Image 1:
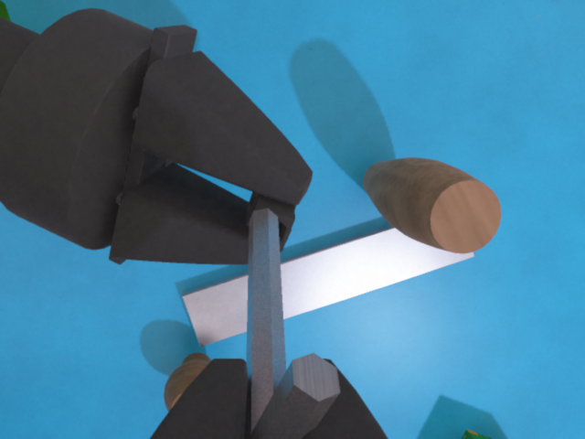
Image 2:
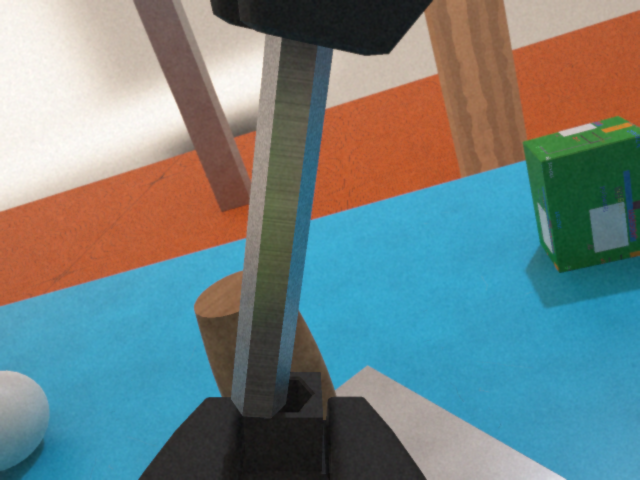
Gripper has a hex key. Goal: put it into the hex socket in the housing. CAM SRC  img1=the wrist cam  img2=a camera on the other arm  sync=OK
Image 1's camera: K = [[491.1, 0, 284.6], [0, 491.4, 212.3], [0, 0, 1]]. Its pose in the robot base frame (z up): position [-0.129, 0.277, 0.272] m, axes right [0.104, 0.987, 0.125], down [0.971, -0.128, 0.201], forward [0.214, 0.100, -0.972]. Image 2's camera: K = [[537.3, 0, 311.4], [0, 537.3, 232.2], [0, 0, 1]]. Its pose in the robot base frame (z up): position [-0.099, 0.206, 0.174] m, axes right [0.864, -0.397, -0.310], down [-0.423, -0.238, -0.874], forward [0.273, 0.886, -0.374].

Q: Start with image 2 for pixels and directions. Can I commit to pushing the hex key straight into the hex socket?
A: Not yet. Tilt the hex key's tail end 7 degrees left and 4 degrees towards the camera, pivoting on its tip. Move the hex key 4.7 mm right and 3.8 mm away from the camera. Then push it straight in.

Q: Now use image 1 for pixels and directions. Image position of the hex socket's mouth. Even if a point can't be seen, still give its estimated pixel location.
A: [271, 231]

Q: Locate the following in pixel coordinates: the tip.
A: [263, 218]

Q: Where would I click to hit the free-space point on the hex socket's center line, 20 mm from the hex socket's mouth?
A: [270, 265]

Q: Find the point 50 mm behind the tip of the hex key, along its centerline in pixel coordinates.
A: [265, 341]

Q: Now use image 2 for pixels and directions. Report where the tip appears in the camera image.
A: [258, 404]

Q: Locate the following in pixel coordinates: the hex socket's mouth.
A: [284, 393]

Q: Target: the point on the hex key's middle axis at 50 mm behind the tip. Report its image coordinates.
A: [290, 117]

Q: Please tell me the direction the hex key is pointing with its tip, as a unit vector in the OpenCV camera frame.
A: [-0.13, 0.94, 0.32]

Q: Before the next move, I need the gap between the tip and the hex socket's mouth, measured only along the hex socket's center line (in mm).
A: 1.2 mm

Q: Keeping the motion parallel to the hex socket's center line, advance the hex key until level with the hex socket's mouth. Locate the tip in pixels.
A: [258, 409]

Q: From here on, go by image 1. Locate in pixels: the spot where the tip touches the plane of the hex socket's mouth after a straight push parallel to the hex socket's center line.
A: [263, 216]

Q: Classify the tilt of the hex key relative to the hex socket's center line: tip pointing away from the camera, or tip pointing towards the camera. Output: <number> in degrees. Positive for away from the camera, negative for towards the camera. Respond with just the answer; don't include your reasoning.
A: -8
